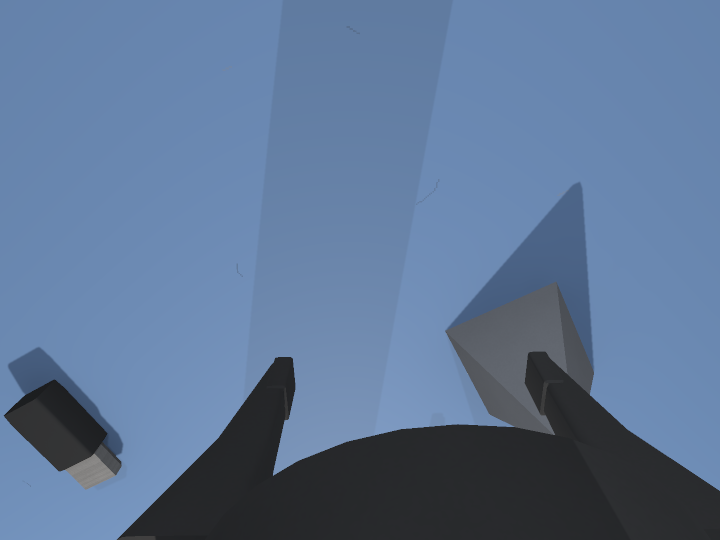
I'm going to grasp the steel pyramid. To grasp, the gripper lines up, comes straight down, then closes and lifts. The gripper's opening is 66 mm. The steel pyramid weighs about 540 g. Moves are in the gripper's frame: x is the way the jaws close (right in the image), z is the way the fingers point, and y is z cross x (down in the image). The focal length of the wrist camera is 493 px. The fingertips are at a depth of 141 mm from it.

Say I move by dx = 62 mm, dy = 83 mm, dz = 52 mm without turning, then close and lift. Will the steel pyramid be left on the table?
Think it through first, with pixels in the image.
Open fingertips: (464, 459) and (614, 457)
Their height above the table: 33 mm
Way in: clear.
Between the pads: nothing. They close 12 mm to the side of it.
Answer: Yes.

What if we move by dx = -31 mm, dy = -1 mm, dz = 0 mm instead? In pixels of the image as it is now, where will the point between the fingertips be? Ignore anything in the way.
(300, 370)

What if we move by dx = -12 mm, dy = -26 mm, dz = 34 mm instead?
(365, 244)
